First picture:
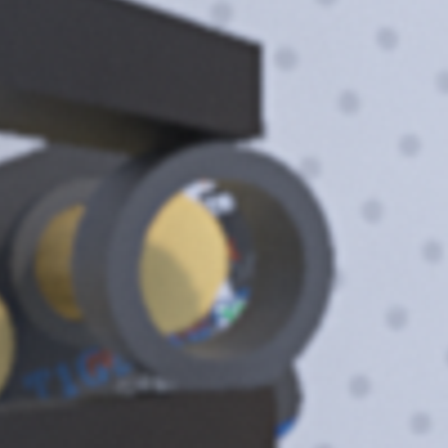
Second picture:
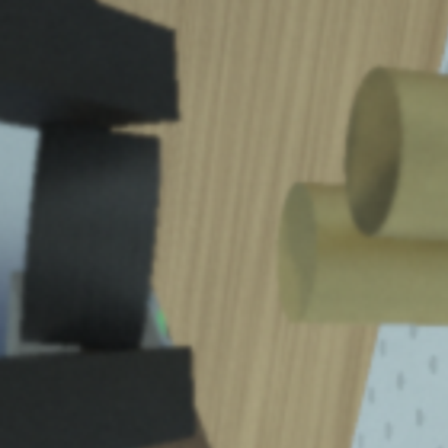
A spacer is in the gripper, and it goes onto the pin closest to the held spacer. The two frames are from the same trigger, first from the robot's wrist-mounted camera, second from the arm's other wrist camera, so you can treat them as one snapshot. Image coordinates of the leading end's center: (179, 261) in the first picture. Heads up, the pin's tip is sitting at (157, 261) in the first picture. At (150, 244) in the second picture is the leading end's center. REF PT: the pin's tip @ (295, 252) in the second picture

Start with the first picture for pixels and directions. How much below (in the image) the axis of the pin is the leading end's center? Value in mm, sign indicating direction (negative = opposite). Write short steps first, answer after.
Leading end at (179, 261), pin at (157, 261)
Gap along the axis ≈ 16.6 mm
Pushed straight on, it lands at (142, 262)
Its miss has a component of 0.9 px toward the bottom of the picture
Scale that way ≈ 9.02 px/mm
Offset = 0.9 / 9.02 = 0.1 mm
So: 0.1

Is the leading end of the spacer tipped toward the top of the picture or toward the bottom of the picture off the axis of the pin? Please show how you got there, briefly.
Leading end at (179, 261)
10 mm back along its center line: (217, 268)
If it were straight, that would be at (205, 260)
The difference has a component of 7.9 px toward the bottom of the picture
At about 10.76 px/mm, that's 7.9 / 10.76 = 0.7 mm
Its back end leans asin(0.7 / 10) = 4° that way, so its leading end points toward the top of the picture
So: Up

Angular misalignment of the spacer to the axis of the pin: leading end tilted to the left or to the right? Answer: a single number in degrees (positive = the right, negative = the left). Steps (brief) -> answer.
Leading end at (179, 261)
10 mm back along its center line: (217, 268)
If it were straight, that would be at (205, 260)
The difference has a component of 12.1 px to the right
At about 10.22 px/mm, that's 12.1 / 10.22 = 1.2 mm
Its back end leans asin(1.2 / 10) = 7° that way, so its leading end points to the left
So: -7

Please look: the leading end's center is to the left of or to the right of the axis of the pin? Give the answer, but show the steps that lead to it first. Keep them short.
Leading end at (179, 261), pin at (157, 261)
Gap along the axis ≈ 16.6 mm
Pushed straight on, it lands at (142, 262)
Its miss has a component of 15.5 px to the left
Scale that way ≈ 8.63 px/mm
Offset = 15.5 / 8.63 = 1.8 mm
So: Left
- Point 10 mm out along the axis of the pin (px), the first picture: (180, 260)
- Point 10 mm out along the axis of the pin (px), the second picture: (208, 248)
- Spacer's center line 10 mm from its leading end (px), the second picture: (51, 233)
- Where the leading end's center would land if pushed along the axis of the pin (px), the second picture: (300, 251)

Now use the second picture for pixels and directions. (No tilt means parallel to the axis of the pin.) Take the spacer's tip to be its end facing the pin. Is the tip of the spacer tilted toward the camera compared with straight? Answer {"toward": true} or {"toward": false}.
{"toward": true}

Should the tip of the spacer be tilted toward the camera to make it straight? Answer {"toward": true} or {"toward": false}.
{"toward": false}
